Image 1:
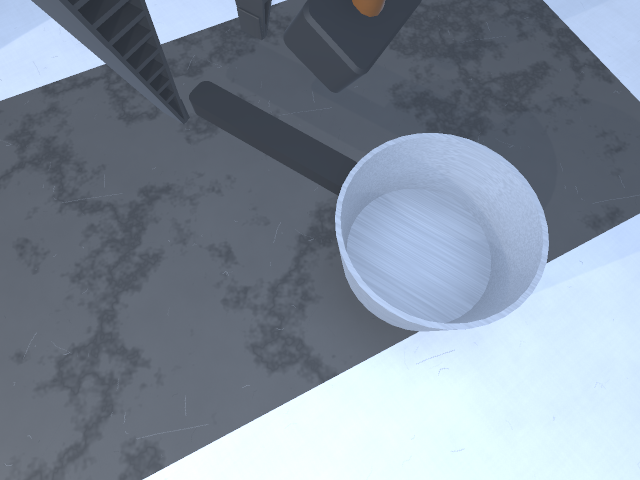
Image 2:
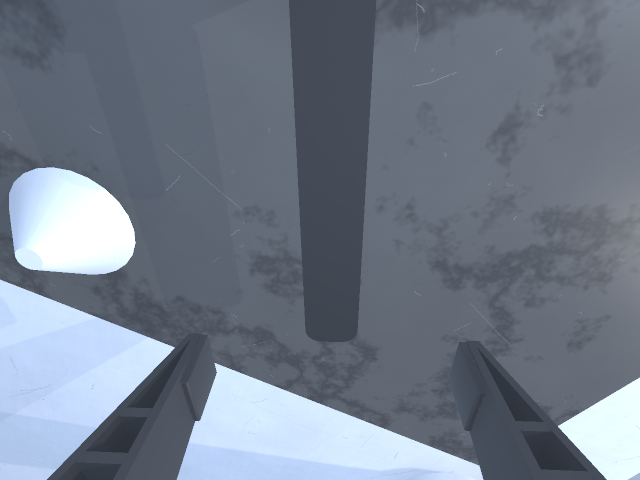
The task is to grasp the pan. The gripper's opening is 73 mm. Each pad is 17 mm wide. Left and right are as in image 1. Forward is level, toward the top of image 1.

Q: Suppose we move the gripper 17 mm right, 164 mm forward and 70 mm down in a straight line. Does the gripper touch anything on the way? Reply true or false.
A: false
